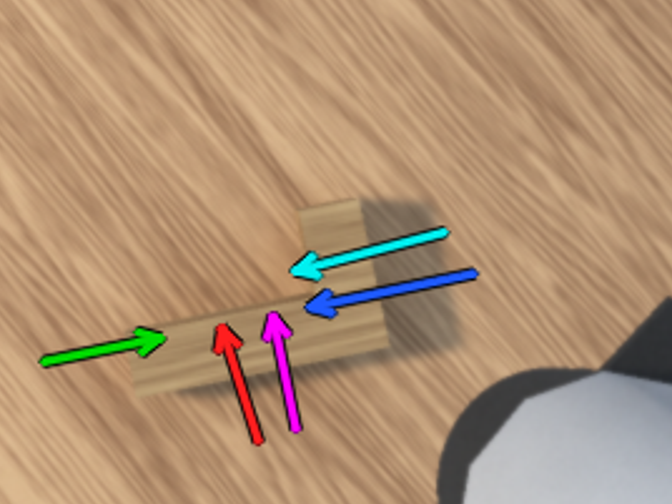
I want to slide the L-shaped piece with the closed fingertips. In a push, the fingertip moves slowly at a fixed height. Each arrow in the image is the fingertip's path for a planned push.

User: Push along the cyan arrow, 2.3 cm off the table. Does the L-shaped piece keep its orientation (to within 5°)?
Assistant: No
